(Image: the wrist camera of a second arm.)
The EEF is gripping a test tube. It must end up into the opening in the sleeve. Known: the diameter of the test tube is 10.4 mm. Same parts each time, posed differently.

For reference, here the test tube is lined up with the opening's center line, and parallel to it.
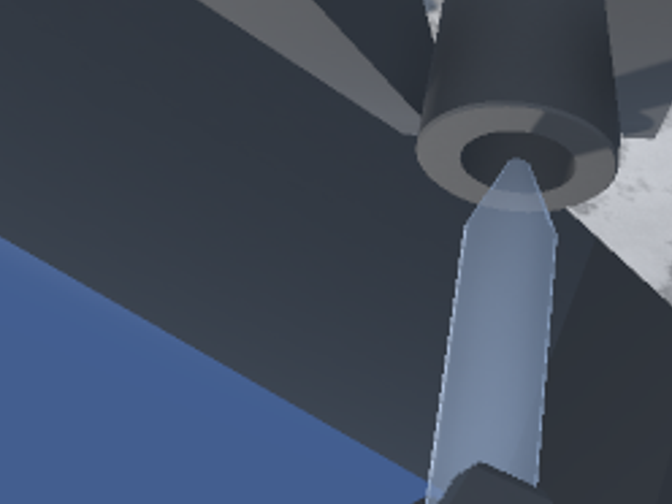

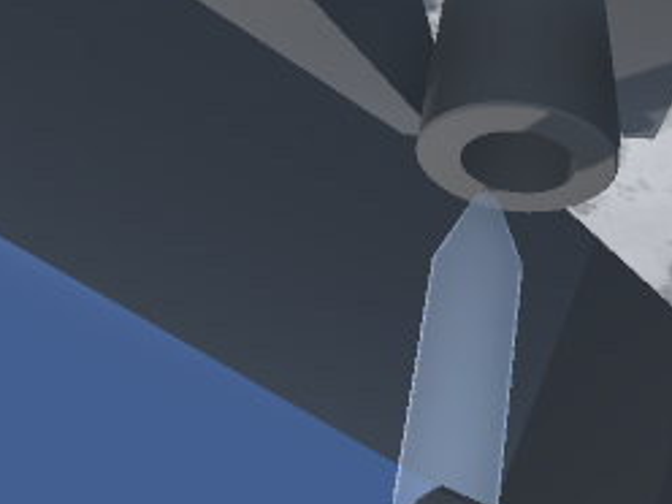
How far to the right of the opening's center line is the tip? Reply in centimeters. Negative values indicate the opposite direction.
-0.33

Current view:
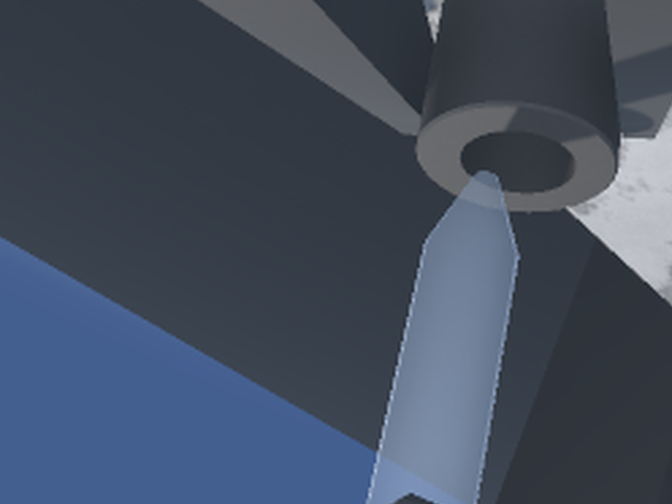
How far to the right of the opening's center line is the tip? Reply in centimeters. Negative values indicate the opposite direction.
-0.35

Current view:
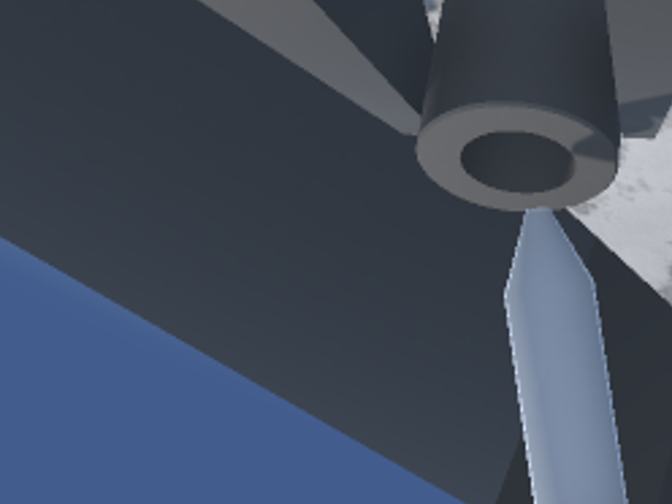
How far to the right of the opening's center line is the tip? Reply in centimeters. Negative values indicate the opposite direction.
0.27

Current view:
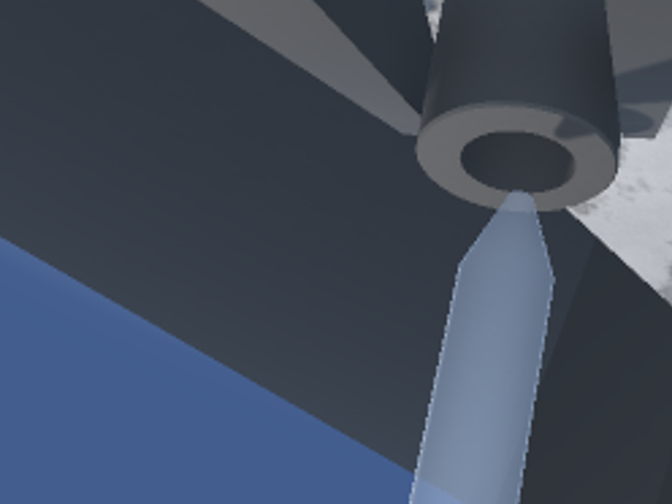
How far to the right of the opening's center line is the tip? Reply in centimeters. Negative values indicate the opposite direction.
0.07

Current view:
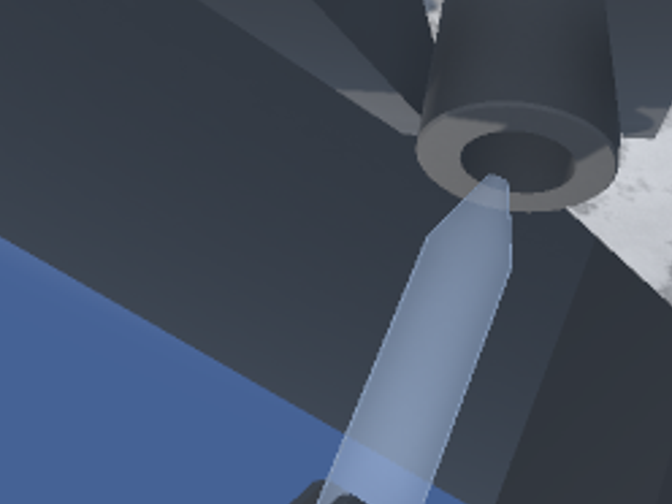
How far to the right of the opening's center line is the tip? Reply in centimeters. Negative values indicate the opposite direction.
-0.22

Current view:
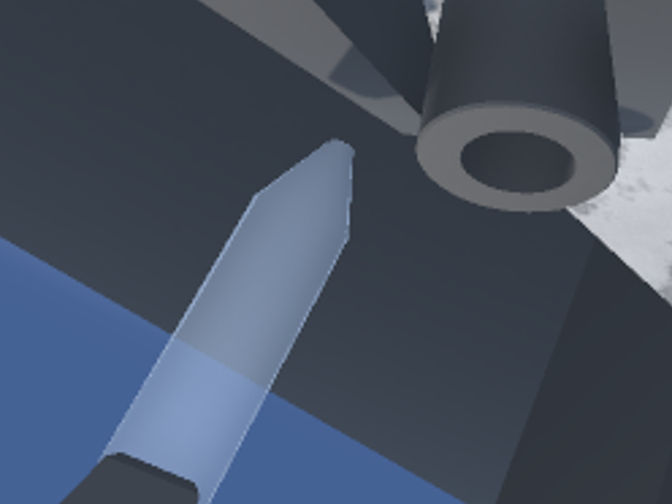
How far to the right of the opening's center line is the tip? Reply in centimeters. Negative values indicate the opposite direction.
-1.97

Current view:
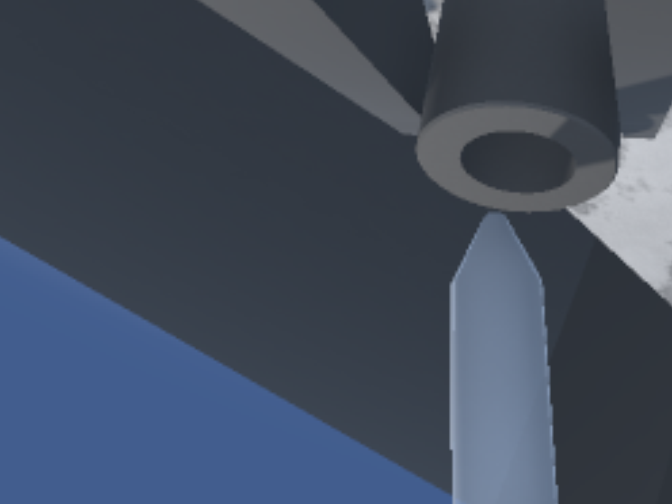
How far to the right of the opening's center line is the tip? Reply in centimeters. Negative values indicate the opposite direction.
-0.21
